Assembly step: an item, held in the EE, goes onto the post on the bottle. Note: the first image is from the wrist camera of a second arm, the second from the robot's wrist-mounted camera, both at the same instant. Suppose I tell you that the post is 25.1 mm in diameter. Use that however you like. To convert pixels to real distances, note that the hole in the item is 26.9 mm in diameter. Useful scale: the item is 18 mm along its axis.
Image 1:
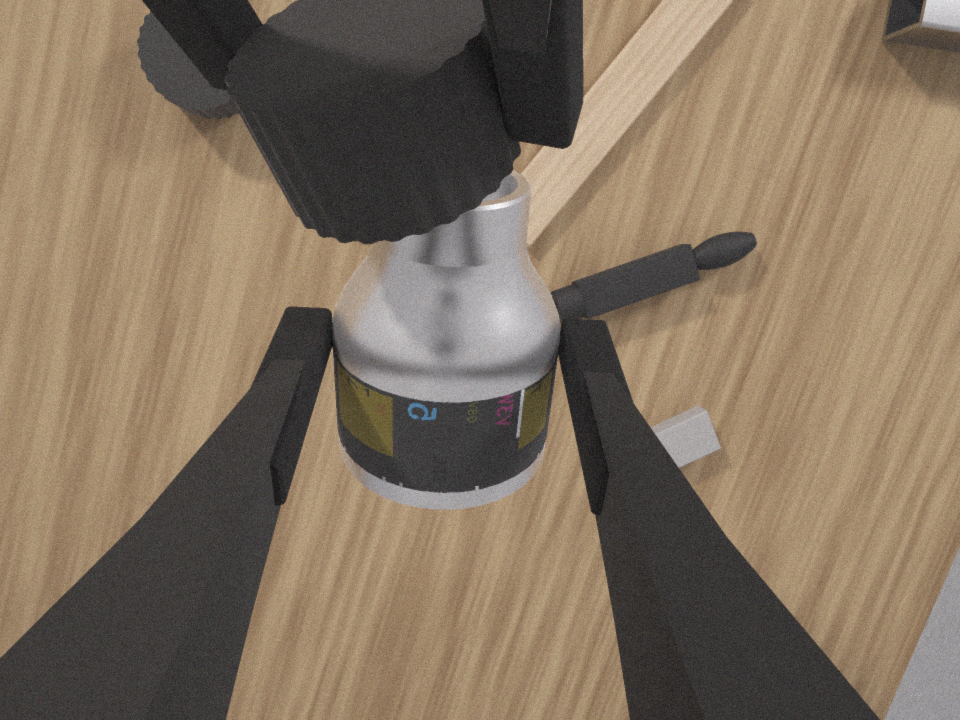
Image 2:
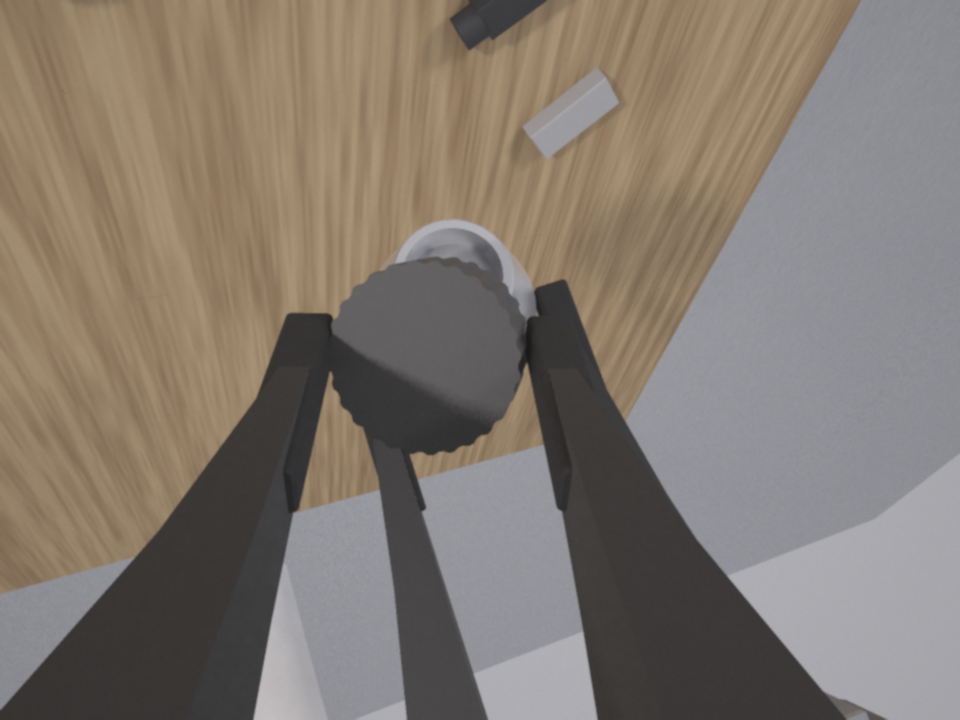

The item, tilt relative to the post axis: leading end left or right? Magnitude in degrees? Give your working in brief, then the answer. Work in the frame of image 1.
Leading end at (404, 160)
10 mm back along its center line: (379, 94)
If it were straight, that would be at (404, 82)
The difference has a component of 23.9 px left
At about 7.97 px/mm, that's 23.9 / 7.97 = 3.0 mm
Its rear end leans asin(3.0 / 10) = 17° that way, so its leading end points right
Answer: right, 17 deg

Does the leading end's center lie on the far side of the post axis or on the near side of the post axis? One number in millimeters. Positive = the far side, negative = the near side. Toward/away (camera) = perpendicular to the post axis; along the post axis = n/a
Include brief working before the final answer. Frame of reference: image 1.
Image 1: leading end at (404, 160), post at (453, 179)
Image 2: leading end at (443, 343), post at (453, 275)
Let g be the gap along the axis, d the offset away from image 1's camera, and s the offset to the right in image 1
s ≈ -7.2 mm
In image 1 it looks 2.1 mm out along the axis: 0.95 g + 0.31 d + 0.01 s = 2.1
In image 2 it looks -12.8 mm out along the axis: 0.33 g + 0.89 d + 0.33 s = -12.8
Solving: g = 6.9 mm, d = -14.3 mm
Answer: -14.3

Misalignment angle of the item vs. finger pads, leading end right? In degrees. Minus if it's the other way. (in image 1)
12

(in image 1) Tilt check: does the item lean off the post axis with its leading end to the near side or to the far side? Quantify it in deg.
far side, 18 deg
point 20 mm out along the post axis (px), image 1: (458, 42)
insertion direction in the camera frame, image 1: [-0.06, 0.84, 0.54]
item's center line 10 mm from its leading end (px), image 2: (432, 352)
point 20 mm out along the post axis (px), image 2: (453, 237)
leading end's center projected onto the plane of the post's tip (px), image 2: (443, 351)
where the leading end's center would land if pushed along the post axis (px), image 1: (403, 210)

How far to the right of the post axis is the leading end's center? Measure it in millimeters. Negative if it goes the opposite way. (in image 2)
-2.1

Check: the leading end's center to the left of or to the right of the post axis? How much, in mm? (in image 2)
left, 2.1 mm

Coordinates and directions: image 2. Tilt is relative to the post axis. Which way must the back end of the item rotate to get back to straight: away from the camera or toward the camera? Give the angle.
Away from the camera, 23°

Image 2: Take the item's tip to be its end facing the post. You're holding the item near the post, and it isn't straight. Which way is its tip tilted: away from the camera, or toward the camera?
away
